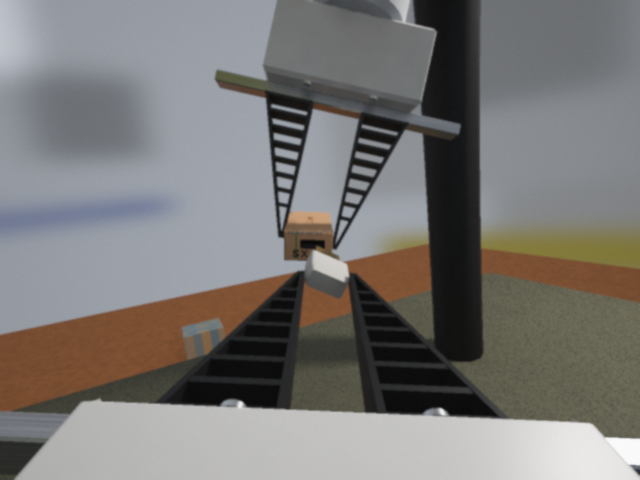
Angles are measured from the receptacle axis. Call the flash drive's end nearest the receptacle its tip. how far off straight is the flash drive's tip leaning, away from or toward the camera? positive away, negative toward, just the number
-3°
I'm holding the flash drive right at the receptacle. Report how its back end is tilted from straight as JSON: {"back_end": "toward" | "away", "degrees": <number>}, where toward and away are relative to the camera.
{"back_end": "away", "degrees": 3}
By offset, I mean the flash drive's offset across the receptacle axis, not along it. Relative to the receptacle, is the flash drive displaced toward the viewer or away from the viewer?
Away from the viewer
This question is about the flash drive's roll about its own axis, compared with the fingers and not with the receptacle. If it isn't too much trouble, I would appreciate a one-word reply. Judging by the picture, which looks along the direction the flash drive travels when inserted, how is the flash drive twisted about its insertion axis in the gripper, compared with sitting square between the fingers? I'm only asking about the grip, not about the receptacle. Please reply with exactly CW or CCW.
CW
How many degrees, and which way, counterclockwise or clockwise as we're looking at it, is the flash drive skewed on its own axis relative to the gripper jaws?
22 degrees clockwise
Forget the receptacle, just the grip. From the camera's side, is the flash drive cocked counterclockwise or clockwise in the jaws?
clockwise
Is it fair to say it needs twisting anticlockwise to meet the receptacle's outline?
Yes
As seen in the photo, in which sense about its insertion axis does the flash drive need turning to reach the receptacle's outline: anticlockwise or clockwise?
anticlockwise
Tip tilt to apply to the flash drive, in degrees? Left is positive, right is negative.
+2°
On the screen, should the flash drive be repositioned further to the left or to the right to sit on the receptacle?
It should be repositioned further to the left.
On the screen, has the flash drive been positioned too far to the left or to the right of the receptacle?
It has been positioned too far to the right.
